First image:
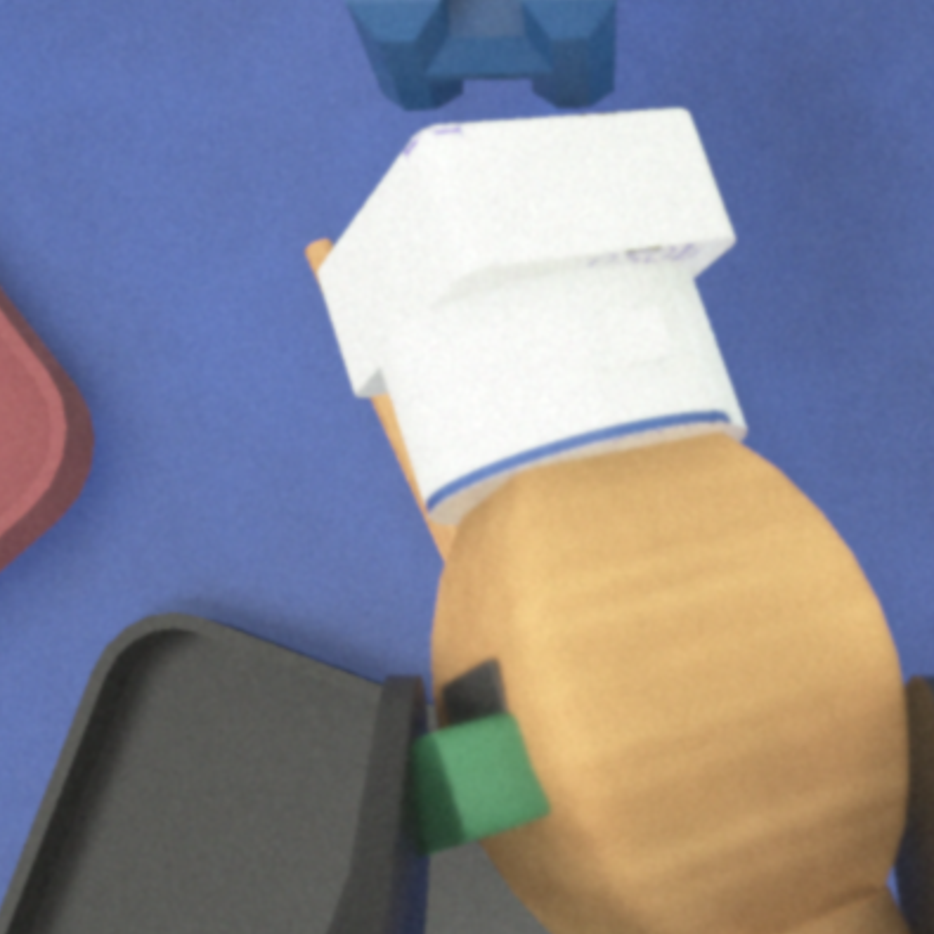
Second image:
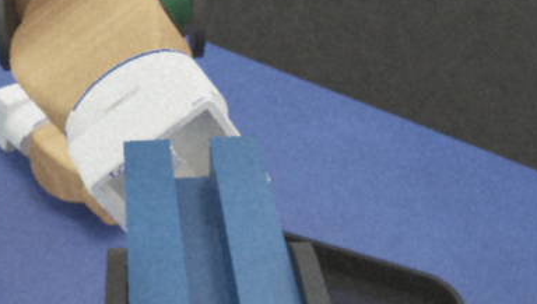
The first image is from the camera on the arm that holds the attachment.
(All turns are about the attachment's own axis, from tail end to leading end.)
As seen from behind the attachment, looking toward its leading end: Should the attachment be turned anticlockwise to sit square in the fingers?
Yes

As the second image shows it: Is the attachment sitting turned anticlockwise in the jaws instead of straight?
Yes

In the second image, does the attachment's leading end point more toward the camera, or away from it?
Toward
